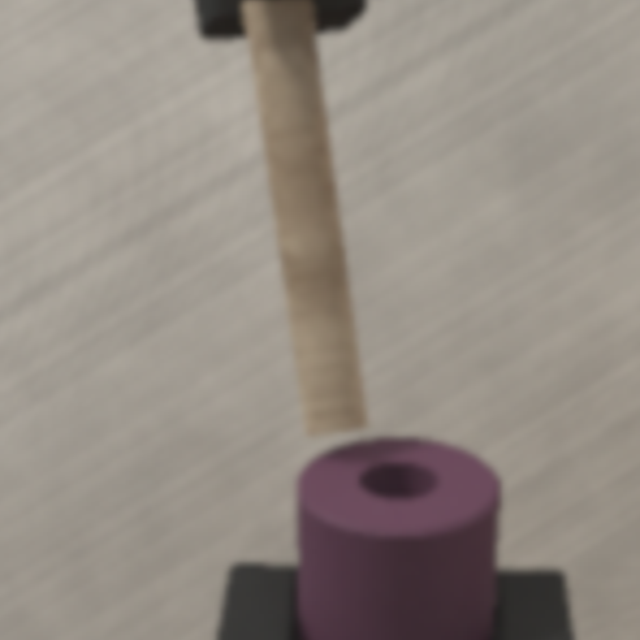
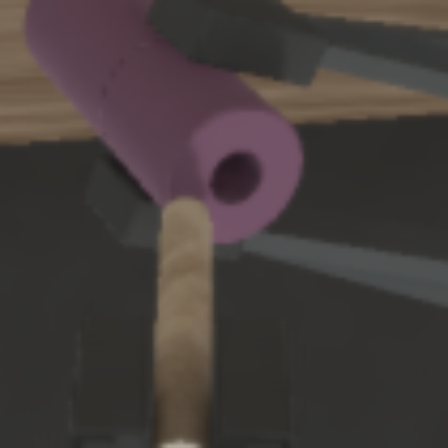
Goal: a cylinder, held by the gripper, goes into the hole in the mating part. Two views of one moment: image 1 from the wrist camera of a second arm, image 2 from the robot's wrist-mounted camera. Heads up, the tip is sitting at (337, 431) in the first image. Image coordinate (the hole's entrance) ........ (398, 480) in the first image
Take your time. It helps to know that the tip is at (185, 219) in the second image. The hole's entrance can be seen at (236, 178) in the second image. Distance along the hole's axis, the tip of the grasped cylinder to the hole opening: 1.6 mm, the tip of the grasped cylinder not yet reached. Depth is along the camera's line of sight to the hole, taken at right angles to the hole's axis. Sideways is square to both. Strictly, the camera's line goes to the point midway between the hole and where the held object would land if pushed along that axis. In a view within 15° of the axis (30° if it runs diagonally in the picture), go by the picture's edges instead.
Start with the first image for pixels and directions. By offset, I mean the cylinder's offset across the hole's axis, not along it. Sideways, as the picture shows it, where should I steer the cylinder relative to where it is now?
Further right

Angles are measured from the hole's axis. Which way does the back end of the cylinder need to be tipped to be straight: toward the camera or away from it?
The back end needs to be tipped toward the camera.

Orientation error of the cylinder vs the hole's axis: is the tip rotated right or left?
right

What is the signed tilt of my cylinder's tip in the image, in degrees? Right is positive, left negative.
8°

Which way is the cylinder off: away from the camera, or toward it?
away

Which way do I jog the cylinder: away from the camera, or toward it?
toward

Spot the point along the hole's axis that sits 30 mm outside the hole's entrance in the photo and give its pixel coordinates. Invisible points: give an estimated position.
(406, 82)

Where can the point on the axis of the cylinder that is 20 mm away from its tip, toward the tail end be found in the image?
(301, 177)

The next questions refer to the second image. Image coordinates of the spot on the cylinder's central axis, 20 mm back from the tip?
(183, 318)

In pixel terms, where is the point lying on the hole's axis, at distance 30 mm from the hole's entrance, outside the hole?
(370, 313)

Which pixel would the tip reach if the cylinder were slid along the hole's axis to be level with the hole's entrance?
(180, 212)

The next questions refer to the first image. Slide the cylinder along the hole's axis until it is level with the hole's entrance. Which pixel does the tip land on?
(337, 449)
